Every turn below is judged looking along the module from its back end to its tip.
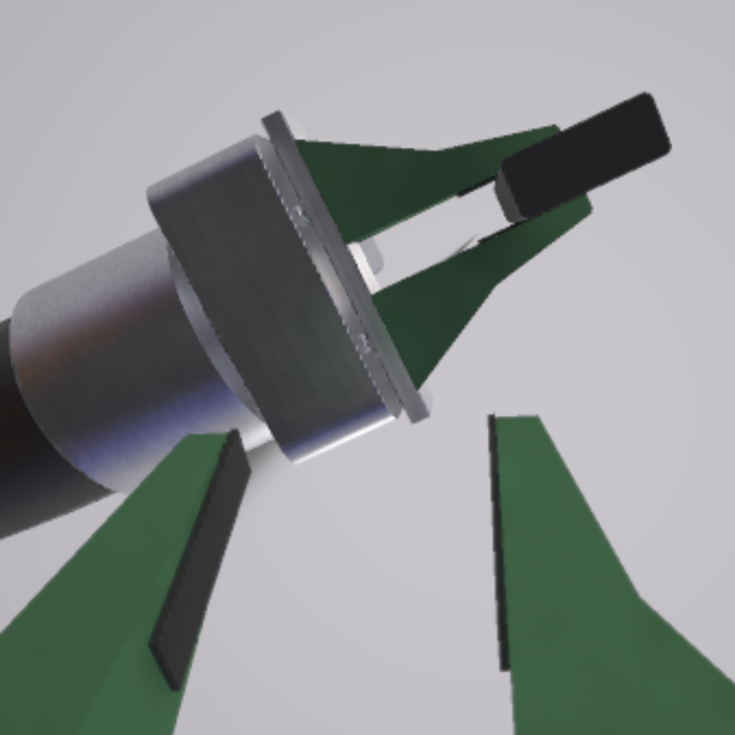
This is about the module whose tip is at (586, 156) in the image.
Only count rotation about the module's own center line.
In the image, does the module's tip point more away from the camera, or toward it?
Toward
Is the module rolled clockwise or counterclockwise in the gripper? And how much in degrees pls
0°
